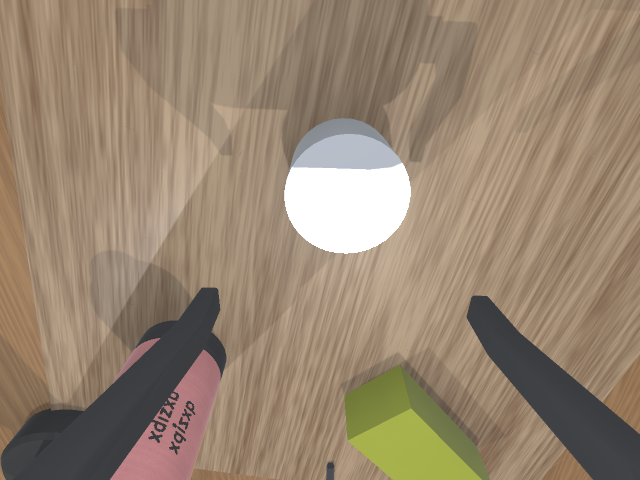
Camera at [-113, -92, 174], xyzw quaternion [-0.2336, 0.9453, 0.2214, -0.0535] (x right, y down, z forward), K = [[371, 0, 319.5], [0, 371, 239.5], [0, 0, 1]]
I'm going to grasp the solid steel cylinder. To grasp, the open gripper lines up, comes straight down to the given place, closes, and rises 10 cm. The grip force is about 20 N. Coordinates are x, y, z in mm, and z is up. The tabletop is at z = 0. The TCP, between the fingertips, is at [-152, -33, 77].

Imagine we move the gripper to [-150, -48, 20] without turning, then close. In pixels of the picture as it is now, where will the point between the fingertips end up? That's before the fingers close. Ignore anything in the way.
[348, 199]

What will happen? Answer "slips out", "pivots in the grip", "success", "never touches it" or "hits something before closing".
success

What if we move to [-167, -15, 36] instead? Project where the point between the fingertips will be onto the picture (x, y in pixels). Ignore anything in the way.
[348, 290]
